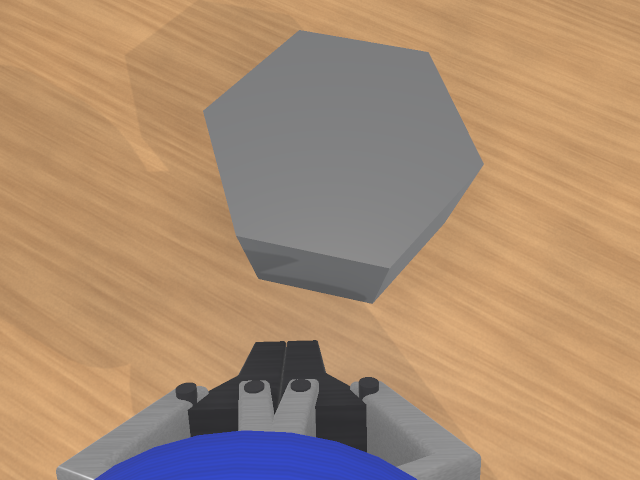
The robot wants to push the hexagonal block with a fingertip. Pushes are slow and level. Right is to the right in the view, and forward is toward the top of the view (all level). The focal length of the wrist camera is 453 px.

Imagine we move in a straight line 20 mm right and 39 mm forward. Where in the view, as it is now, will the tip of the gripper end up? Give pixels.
(353, 249)

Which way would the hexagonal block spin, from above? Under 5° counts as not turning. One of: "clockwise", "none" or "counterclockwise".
counterclockwise
